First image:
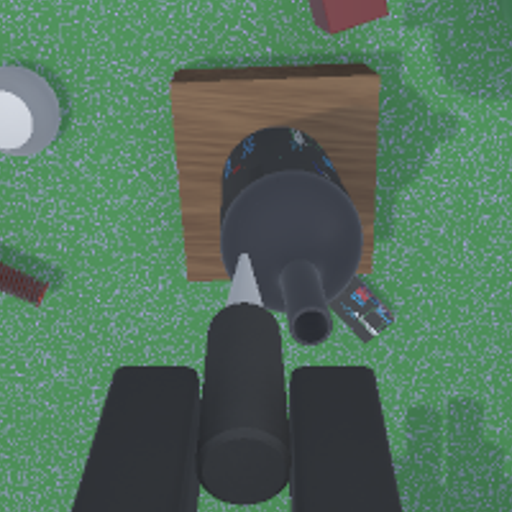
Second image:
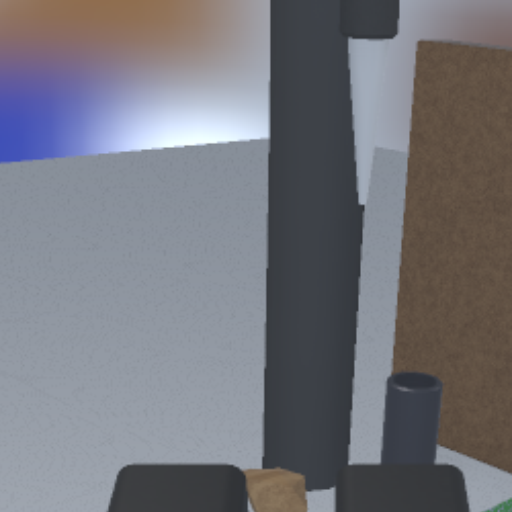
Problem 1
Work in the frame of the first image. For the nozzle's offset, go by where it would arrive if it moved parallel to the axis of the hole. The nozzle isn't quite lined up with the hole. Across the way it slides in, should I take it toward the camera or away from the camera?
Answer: away
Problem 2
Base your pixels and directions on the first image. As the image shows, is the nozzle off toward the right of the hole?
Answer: No
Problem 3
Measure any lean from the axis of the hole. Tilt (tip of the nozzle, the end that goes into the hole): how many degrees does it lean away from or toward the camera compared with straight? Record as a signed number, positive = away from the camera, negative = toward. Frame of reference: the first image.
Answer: -2°
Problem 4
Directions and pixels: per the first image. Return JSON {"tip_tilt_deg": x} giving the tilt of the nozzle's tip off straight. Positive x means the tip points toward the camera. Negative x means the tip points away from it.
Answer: {"tip_tilt_deg": 2}
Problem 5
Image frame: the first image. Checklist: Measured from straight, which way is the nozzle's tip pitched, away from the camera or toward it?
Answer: The tip is pitched 2° toward the camera.
